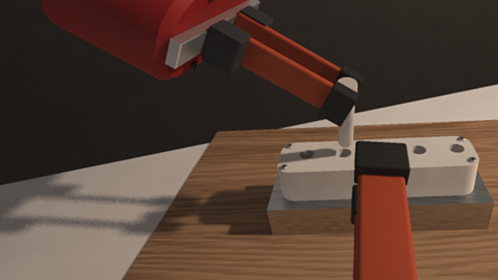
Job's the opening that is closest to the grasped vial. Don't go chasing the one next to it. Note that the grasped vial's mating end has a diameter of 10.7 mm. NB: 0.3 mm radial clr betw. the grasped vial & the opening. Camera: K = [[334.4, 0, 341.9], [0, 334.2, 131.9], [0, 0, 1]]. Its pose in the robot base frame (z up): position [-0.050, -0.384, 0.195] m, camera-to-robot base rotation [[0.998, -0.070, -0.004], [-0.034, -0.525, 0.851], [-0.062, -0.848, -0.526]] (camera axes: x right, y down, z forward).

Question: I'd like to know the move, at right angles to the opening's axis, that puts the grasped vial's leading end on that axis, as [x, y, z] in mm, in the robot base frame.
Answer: [-1.8, -0.6, 0.0]
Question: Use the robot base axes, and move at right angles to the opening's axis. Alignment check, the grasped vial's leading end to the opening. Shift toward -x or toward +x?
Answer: -x
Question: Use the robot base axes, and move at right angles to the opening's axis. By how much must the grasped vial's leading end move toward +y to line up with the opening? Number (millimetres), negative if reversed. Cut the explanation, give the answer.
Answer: -0.6
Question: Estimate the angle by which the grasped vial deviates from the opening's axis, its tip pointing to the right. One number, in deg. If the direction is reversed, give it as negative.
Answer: -3.1
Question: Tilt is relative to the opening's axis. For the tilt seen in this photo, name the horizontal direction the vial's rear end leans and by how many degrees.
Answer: Right, 3.1°
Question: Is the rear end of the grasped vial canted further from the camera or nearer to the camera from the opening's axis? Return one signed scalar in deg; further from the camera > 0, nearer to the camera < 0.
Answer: -17.9
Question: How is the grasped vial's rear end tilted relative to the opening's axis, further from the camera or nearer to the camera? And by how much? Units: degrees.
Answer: 17.9 deg nearer
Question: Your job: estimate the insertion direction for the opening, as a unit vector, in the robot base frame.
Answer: [0.00, 0.00, -1.00]
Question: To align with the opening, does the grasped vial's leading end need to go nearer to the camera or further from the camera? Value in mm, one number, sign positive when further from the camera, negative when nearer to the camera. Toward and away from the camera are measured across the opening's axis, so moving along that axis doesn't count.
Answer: -0.6
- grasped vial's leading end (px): [345, 142]
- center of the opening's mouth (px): [343, 152]
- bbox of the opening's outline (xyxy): [336, 148, 351, 157]
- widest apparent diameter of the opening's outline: 15 px
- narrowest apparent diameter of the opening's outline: 9 px
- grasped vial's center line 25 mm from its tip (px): [346, 118]
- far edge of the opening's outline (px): [343, 148]
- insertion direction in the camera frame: [0.06, 0.85, 0.53]
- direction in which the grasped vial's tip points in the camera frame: [-0.01, 0.65, 0.76]
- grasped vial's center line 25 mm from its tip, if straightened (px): [343, 112]
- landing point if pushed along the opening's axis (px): [346, 152]
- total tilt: 18.2 deg
